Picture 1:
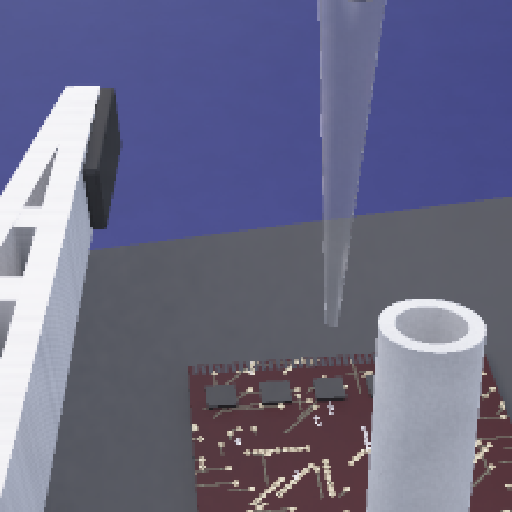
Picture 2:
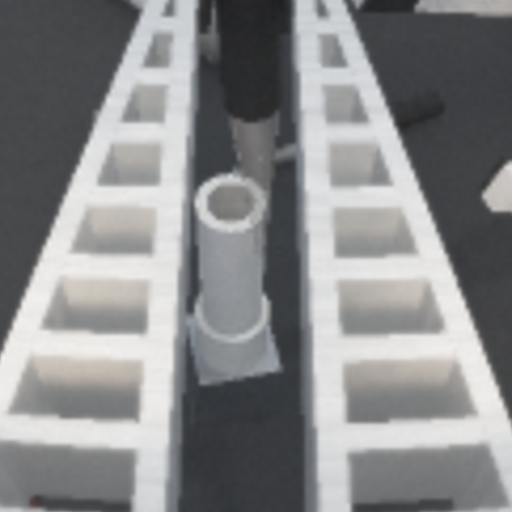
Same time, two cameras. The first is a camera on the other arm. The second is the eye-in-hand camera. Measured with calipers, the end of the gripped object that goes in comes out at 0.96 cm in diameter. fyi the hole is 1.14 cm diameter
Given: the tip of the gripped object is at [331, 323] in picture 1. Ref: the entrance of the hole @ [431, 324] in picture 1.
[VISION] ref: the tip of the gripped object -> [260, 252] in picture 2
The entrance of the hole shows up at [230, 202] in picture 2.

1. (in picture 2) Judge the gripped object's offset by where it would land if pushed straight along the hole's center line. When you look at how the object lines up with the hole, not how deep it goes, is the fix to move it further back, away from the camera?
Yes
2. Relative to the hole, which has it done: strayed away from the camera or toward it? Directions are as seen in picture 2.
toward
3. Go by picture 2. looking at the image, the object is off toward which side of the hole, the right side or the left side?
the right side
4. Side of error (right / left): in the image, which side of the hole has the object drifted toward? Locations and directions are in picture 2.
Right
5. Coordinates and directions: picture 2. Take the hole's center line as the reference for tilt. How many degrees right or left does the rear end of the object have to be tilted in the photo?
2° right.
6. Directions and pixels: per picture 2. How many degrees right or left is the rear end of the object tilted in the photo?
2° left.
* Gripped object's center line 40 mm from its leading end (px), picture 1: [347, 73]
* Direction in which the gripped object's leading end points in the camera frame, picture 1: [-0.05, 0.95, 0.30]
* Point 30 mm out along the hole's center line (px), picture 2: [229, 121]
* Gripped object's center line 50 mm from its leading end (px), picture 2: [253, 109]
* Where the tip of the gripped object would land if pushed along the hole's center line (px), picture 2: [260, 252]
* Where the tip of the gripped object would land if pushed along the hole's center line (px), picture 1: [331, 324]
